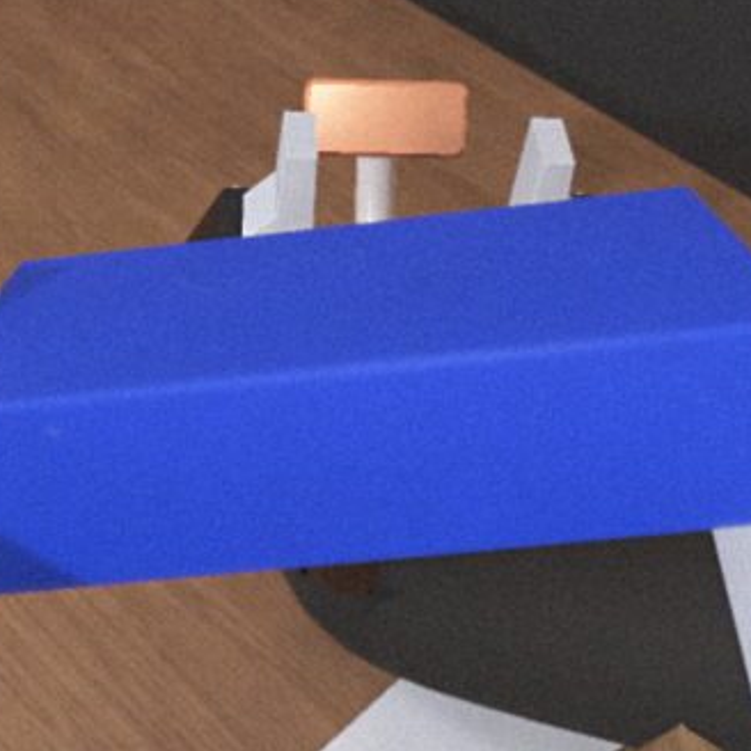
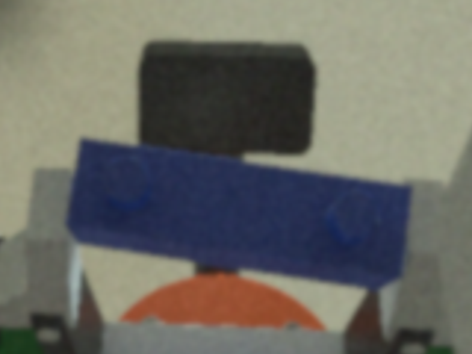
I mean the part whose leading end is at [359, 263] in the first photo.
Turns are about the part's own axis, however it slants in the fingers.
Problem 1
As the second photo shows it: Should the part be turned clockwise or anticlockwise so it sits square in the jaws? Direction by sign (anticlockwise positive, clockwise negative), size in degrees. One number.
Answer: 7

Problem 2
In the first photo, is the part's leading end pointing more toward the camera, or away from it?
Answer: away

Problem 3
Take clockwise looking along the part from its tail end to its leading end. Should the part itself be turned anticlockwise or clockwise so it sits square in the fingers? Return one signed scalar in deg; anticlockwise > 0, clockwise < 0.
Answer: -7
